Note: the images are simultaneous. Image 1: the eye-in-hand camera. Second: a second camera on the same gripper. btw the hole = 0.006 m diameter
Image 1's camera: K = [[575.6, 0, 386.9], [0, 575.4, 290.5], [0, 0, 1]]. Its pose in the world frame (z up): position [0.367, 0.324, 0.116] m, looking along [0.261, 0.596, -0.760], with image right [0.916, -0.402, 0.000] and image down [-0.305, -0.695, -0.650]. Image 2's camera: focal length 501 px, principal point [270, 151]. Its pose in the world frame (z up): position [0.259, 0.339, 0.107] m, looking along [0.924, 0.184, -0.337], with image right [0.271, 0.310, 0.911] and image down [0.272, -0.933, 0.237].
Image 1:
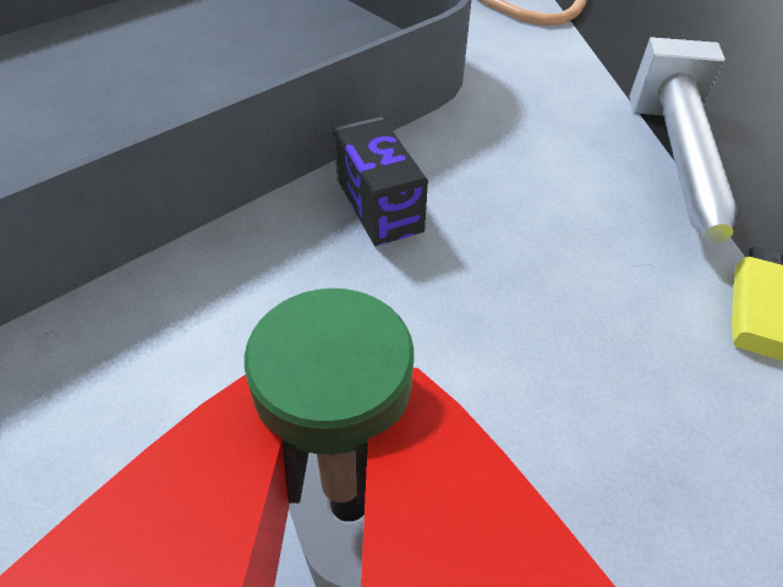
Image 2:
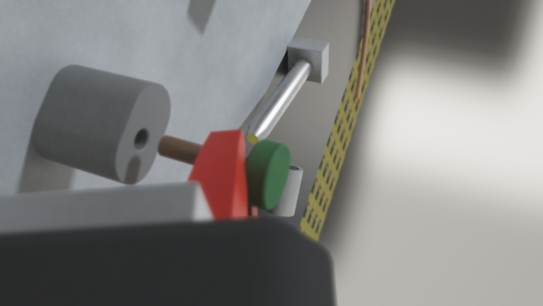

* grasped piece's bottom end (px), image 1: [341, 482]
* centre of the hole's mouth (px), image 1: [349, 500]
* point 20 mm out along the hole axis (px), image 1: [341, 441]
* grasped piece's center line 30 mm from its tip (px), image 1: [331, 365]
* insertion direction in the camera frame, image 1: [0.00, 0.65, 0.76]
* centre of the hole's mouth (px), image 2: [142, 140]
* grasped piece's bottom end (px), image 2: [164, 145]
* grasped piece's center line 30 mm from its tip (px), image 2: [267, 175]
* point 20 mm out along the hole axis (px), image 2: [205, 157]
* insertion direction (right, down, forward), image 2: [-0.91, -0.24, 0.34]
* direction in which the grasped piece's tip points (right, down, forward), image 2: [-0.92, -0.25, 0.32]
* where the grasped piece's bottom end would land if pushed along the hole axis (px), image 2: [140, 139]
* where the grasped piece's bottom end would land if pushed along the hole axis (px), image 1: [344, 502]

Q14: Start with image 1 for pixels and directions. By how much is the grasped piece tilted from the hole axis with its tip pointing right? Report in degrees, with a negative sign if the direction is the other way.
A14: -1

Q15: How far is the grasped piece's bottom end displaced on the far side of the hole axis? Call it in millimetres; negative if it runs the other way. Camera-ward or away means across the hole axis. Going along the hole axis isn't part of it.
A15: -0.1

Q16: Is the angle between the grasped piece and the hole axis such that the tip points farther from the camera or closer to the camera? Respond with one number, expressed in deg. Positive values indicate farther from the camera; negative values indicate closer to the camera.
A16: 0

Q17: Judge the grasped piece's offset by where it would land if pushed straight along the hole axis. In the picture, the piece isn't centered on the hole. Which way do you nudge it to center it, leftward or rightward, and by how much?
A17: Rightward, 0.8 mm

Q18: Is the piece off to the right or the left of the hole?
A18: It's off to the left.
